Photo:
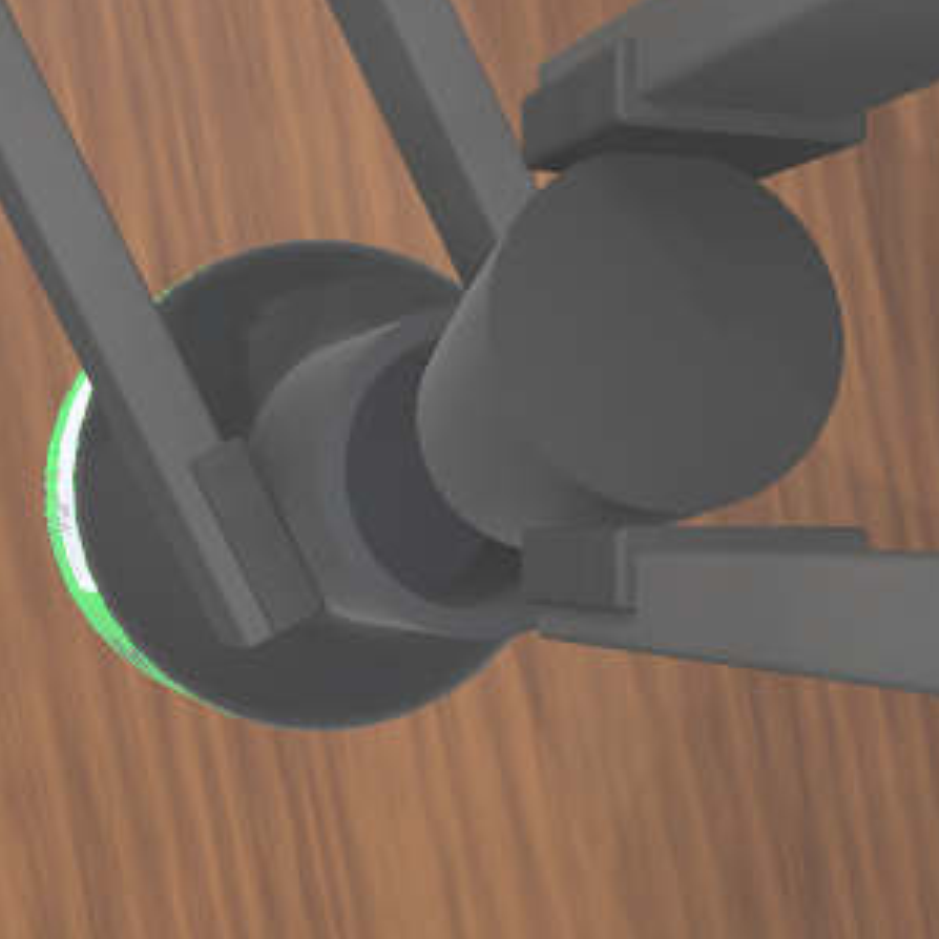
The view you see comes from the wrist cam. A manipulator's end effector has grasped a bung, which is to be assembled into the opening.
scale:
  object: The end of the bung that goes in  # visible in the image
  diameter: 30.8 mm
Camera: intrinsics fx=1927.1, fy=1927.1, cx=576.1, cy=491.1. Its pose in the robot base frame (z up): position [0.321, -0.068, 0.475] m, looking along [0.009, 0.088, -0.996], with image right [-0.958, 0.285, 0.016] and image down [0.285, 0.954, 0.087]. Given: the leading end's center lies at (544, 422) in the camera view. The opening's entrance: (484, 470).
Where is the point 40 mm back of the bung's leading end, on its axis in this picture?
(664, 331)
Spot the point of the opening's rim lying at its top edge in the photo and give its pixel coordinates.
(466, 327)
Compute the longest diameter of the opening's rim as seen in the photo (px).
286 px
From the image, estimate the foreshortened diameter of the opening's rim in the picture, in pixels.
270 px
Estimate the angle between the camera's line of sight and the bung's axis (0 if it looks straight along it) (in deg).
19 degrees
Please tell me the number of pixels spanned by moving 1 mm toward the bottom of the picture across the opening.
9.0
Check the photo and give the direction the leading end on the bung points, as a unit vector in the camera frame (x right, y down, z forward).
[-0.28, 0.17, 0.95]
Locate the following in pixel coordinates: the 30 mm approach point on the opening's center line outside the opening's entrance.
(580, 460)
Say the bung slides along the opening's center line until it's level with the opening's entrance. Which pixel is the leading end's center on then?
(516, 426)
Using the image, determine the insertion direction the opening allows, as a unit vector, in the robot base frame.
[0.35, 0.00, -0.94]
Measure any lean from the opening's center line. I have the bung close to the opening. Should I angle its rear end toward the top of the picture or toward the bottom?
Bottom
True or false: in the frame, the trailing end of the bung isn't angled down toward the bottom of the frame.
True
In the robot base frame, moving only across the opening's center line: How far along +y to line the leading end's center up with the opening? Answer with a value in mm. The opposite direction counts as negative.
3.5
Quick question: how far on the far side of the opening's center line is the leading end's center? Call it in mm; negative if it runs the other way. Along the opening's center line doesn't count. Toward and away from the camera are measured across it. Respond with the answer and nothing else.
4.3
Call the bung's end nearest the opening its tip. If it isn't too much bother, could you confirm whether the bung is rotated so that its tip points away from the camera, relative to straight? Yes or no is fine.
Yes
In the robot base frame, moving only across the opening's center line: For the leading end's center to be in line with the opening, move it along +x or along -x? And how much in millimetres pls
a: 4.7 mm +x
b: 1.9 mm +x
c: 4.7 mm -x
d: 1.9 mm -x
a
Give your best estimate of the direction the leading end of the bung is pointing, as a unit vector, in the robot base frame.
[0.32, 0.16, -0.93]
